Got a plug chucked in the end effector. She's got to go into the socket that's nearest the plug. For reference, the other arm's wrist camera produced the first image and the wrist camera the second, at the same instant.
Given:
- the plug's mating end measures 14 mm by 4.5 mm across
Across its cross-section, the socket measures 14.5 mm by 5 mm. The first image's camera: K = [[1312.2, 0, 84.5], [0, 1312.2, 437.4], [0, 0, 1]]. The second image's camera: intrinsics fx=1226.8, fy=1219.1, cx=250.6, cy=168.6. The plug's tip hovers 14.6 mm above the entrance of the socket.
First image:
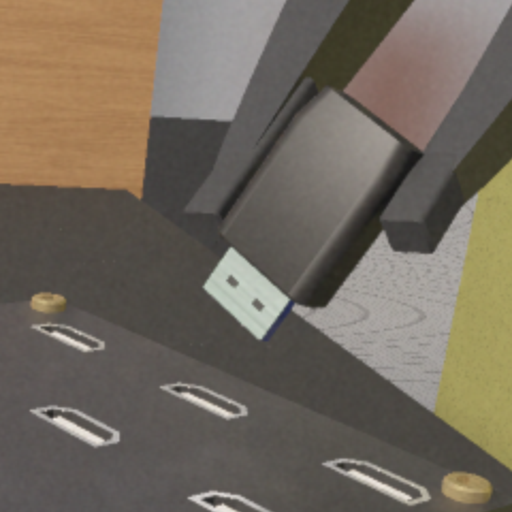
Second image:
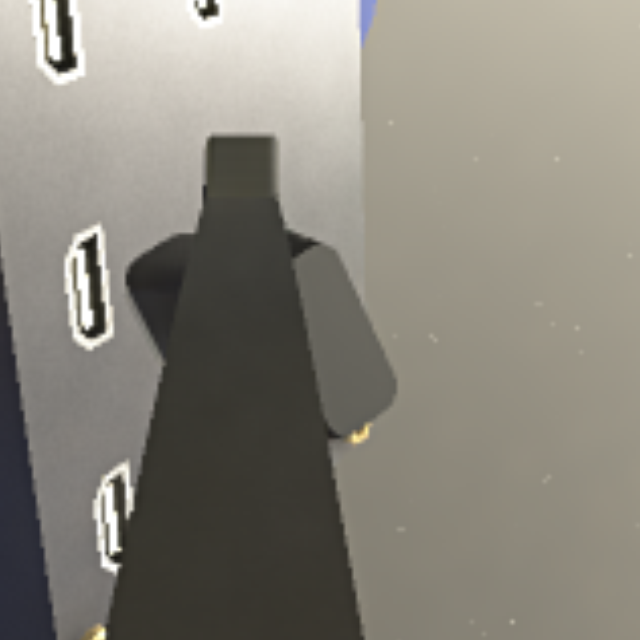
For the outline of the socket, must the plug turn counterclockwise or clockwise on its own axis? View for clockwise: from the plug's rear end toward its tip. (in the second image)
Clockwise
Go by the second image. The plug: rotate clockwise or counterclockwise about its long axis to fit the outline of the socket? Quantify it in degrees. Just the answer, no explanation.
Clockwise, 9°
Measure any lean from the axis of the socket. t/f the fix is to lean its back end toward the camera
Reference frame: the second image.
false
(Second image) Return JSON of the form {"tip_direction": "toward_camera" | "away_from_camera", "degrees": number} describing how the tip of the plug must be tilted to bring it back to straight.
{"tip_direction": "toward_camera", "degrees": 26}
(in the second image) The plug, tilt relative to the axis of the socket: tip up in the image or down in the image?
Down
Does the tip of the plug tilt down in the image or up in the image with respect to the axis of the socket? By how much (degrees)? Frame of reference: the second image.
Down, 6°
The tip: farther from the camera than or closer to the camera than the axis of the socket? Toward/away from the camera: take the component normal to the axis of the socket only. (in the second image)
Closer
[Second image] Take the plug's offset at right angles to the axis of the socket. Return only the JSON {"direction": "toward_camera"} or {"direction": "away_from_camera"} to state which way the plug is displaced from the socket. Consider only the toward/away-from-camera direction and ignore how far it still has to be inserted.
{"direction": "toward_camera"}
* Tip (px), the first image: (237, 315)
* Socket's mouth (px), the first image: (207, 399)
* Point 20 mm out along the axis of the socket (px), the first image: (223, 282)
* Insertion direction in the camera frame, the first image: [-0.09, 0.93, 0.36]
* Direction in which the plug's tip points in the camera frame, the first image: [-0.52, 0.75, 0.40]
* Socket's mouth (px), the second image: (88, 290)
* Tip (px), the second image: (155, 322)
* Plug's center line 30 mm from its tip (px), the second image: (292, 336)
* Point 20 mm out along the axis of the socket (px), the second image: (207, 331)
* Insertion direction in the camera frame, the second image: [-0.79, -0.19, 0.58]
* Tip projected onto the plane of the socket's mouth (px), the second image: (70, 293)
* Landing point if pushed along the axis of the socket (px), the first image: (225, 399)
